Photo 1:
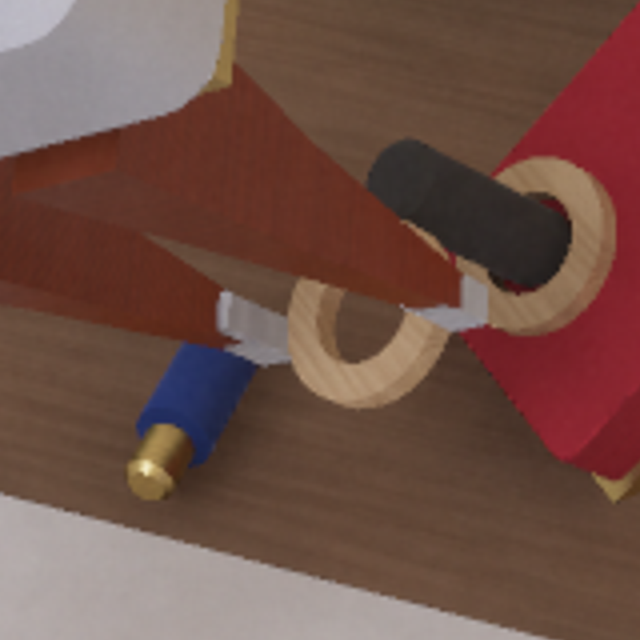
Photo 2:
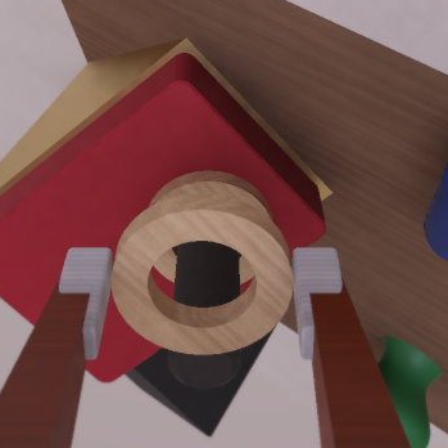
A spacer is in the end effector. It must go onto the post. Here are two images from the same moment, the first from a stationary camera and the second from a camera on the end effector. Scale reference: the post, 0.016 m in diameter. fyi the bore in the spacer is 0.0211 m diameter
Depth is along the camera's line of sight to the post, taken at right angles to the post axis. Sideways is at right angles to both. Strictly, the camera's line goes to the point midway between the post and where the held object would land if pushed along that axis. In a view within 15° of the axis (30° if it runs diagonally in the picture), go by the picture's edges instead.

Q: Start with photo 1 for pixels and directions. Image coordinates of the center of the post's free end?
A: [393, 176]
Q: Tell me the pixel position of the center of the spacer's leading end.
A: [379, 316]
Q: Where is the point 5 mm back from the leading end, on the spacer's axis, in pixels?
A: [362, 308]
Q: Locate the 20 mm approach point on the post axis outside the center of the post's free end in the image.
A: [325, 143]
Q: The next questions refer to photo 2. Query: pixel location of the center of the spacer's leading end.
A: [203, 266]
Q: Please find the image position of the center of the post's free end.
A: [204, 367]
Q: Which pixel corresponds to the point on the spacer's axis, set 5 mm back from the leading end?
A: [202, 284]
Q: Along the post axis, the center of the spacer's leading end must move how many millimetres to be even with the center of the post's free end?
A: 1.7 mm
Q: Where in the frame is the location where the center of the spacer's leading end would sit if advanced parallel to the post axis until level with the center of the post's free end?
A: [203, 260]
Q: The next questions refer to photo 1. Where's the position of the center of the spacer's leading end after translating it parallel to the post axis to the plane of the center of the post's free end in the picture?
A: [385, 319]
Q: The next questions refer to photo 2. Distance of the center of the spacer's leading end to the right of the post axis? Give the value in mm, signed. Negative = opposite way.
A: -1.1
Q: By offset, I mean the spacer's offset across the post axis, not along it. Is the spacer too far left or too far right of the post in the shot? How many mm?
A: Left, 1.1 mm
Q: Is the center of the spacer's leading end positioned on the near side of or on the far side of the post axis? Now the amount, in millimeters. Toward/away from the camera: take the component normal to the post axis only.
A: 27.6 mm to the near side
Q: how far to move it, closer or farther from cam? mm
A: farther, 27.6 mm
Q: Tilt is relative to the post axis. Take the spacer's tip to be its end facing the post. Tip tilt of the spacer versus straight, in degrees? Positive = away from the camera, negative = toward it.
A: -1.6°
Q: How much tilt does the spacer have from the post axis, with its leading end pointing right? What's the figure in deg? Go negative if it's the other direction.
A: 0.1
